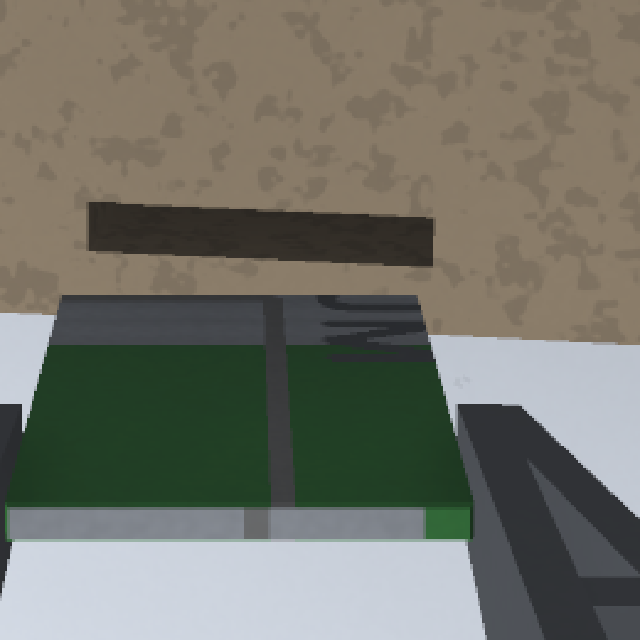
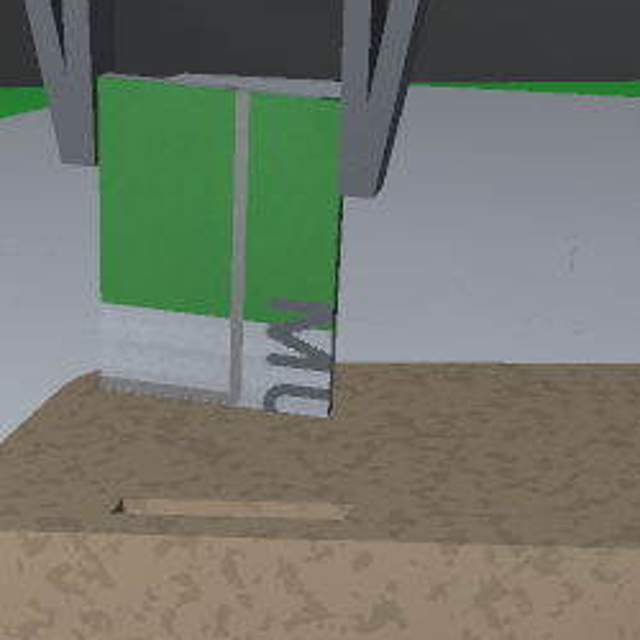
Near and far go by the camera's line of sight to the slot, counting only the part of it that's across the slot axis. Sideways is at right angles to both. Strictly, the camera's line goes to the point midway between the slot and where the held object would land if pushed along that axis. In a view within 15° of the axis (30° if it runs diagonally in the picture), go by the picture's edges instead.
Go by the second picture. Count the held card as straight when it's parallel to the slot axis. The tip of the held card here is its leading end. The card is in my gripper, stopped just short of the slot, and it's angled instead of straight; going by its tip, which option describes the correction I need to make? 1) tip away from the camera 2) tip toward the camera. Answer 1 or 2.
2
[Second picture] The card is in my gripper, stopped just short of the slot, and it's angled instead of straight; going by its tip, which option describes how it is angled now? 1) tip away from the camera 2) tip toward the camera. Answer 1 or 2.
1
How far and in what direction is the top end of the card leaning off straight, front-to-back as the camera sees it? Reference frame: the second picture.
3° toward the camera
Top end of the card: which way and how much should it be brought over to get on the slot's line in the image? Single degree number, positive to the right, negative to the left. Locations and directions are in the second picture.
-7°
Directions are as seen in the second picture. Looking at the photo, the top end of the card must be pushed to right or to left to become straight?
left
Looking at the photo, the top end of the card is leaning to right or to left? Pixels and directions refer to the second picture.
right
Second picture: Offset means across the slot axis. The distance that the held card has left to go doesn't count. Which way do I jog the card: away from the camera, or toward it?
away
